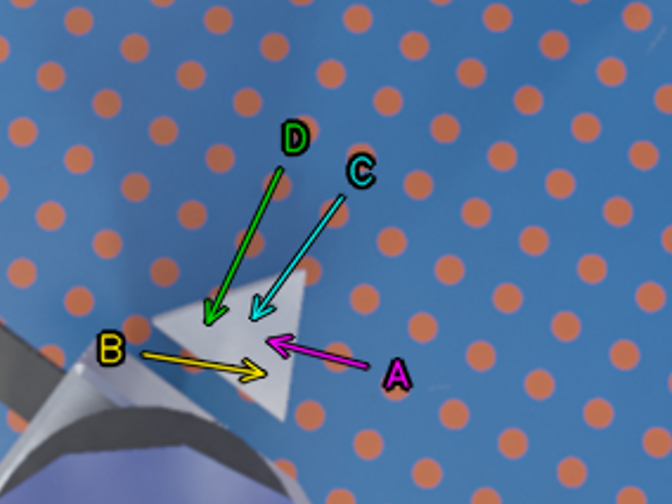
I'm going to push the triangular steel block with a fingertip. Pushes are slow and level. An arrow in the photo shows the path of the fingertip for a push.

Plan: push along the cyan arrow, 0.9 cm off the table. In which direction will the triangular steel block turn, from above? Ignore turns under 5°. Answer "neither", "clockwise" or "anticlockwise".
clockwise
